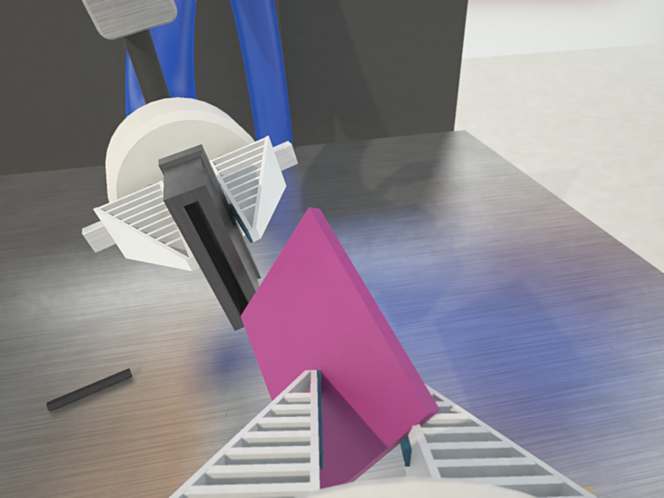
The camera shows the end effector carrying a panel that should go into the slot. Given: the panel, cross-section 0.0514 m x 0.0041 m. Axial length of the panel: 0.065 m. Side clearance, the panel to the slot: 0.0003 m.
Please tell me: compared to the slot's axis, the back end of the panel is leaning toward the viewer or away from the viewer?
away
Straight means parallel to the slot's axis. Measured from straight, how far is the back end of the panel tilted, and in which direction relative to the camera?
18.6°, away from the camera
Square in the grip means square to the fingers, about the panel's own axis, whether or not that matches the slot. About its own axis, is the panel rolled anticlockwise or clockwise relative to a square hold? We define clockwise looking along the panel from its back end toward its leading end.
clockwise
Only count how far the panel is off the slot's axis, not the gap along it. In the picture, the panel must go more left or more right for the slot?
More left
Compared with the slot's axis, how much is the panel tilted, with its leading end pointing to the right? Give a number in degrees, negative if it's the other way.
-6.2
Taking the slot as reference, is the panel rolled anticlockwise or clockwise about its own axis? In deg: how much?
40.5 deg clockwise
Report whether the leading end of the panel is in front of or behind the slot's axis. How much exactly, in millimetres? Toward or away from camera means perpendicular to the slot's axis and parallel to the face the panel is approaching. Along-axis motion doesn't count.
6 mm in front
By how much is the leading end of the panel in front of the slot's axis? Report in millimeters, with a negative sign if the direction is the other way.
6
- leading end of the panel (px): (276, 266)
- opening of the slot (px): (221, 265)
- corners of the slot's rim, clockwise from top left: (183, 207), (197, 202), (253, 313), (241, 318)
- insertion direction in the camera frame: [-0.30, -0.50, 0.81]
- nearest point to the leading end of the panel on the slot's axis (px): (226, 295)
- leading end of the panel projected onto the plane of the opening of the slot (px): (267, 239)
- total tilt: 19.5 deg
